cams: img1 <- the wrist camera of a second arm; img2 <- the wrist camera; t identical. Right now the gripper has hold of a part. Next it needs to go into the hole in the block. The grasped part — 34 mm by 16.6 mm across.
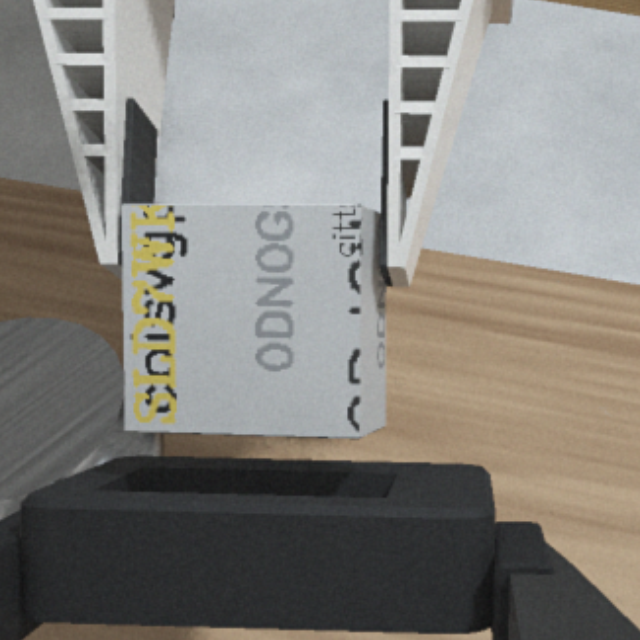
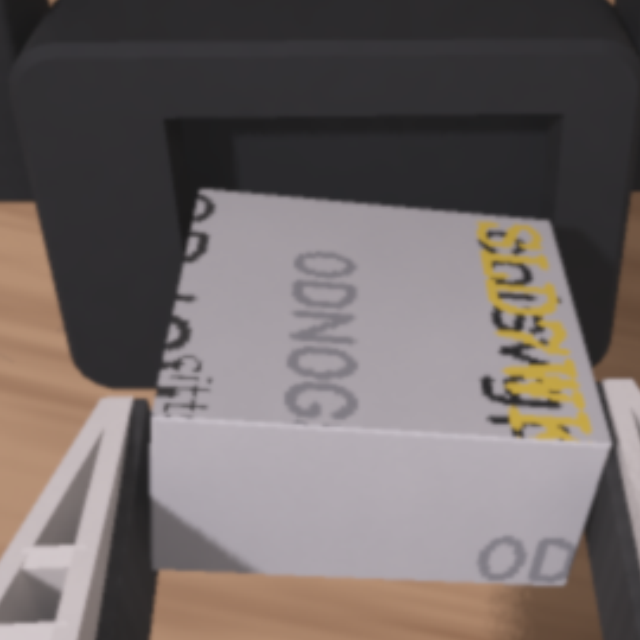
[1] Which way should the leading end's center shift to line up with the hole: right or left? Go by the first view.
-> left
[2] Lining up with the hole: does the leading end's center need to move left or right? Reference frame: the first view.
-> left
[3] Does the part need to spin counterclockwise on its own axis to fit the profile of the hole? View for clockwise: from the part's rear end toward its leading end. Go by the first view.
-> yes
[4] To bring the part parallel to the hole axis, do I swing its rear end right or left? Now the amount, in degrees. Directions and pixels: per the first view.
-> 0.5 degrees right
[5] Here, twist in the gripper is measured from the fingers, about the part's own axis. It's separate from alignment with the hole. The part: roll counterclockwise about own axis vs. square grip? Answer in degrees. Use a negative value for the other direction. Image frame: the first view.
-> -7.7
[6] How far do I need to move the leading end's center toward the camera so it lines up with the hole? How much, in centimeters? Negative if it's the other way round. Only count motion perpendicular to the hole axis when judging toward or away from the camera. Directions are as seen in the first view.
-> 0.30
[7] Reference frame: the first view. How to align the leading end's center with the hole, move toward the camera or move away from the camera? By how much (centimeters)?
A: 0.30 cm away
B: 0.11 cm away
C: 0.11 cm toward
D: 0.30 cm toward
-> D
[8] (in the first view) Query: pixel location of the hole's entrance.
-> [255, 481]
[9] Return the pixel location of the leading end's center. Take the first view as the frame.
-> [259, 429]
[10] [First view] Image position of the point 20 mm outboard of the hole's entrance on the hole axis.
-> [255, 341]
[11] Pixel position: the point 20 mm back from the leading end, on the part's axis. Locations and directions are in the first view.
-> [259, 291]
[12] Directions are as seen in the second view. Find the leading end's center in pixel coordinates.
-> [369, 273]
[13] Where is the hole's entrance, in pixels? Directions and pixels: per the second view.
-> [368, 210]
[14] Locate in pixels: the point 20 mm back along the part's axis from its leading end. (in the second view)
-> [373, 408]
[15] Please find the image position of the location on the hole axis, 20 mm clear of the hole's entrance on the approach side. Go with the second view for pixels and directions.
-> [369, 328]
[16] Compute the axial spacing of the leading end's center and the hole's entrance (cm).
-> 0.72
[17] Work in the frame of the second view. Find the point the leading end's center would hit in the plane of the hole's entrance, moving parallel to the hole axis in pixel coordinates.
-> [369, 234]
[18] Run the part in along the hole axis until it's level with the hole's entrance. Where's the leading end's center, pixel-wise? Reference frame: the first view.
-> [259, 478]
